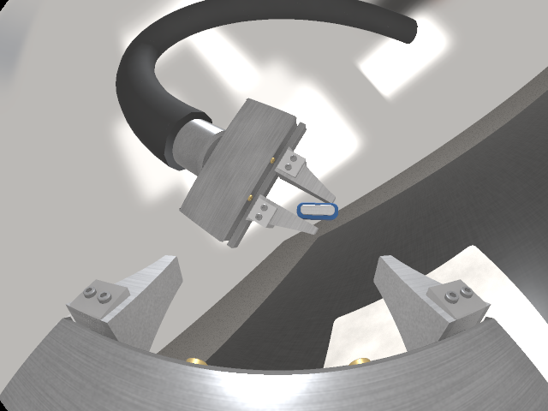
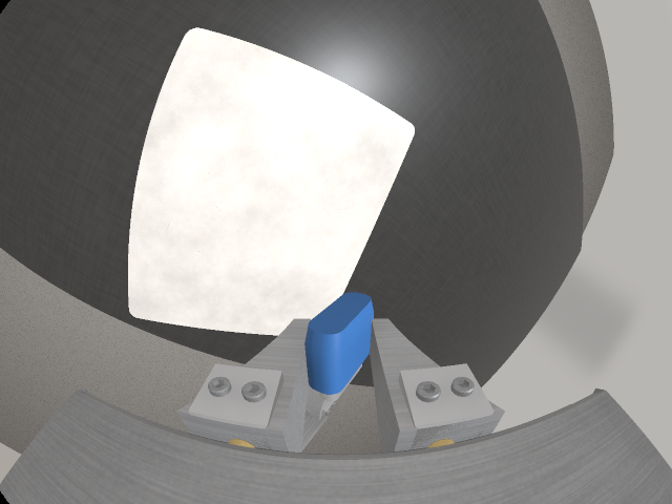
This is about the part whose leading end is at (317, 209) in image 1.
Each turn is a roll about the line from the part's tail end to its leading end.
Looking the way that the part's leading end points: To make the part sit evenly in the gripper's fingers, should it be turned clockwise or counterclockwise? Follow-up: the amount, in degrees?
28° counterclockwise

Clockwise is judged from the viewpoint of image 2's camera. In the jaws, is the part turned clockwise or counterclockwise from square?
Clockwise

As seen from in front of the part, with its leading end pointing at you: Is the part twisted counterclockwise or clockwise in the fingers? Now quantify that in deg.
28° counterclockwise

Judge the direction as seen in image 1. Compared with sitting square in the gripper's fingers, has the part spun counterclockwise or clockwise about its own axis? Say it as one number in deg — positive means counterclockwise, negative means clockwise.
28
